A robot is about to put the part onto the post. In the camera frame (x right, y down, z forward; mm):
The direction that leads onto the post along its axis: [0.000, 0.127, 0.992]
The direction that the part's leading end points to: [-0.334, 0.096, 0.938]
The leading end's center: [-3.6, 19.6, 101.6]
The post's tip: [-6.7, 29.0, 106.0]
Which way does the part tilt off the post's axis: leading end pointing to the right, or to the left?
left
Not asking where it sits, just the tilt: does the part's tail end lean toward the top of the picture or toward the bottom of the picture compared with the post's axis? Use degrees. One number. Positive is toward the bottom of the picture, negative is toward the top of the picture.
1
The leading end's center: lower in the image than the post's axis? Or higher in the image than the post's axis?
higher
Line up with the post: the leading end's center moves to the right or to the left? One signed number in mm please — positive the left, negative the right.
3.1
